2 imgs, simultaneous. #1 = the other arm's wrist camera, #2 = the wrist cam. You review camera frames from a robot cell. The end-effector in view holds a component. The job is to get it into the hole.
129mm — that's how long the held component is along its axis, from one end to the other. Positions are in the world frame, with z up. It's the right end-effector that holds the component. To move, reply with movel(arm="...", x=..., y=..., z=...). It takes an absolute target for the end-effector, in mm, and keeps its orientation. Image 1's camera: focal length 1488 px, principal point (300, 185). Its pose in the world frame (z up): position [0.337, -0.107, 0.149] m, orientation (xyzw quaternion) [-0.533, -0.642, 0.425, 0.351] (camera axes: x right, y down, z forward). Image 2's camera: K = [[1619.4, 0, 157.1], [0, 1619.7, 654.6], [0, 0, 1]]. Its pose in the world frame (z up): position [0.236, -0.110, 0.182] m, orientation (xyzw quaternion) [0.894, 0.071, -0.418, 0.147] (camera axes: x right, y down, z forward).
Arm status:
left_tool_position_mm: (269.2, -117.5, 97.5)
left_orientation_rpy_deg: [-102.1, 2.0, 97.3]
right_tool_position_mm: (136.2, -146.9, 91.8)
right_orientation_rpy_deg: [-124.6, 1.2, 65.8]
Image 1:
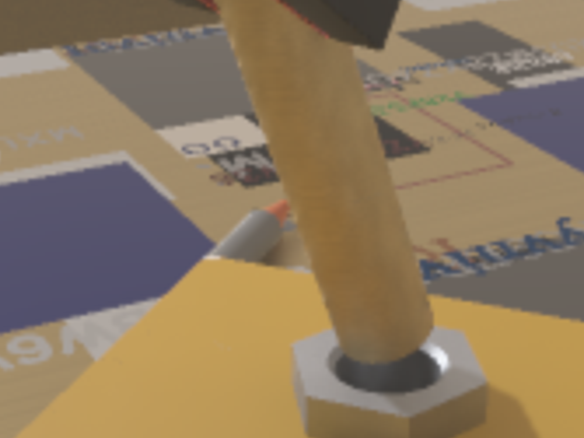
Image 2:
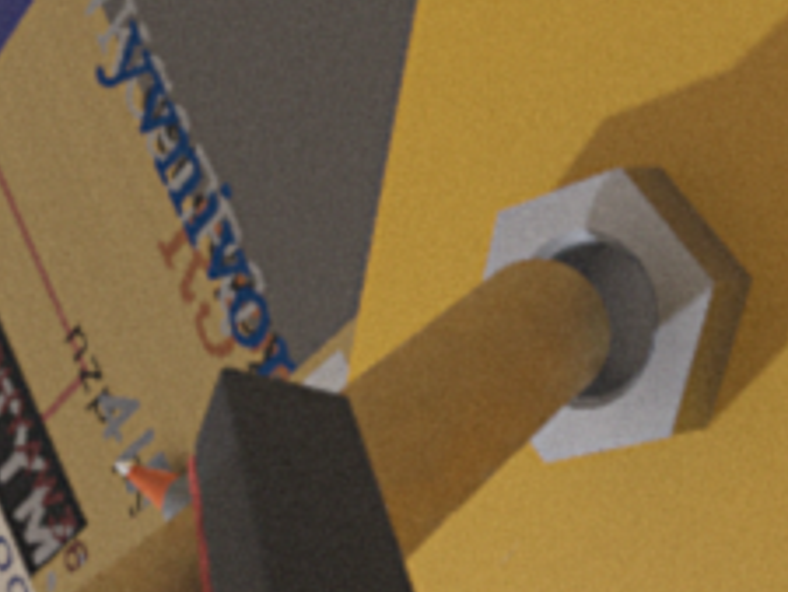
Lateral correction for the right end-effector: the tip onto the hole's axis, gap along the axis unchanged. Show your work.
Now at (136.2, -146.9, 91.8)
Move by (1.4, 0.7, 0.0)
x: 136.2 + 1.4 = 137.6
y: -146.9 + 0.7 = -146.2
z: 91.8 + 0.0 = 91.8
So: movel(arm="right", x=137.6, y=-146.2, z=91.8)
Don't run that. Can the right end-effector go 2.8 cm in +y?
movel(arm="right", x=136.2, y=-118.9, z=91.8)
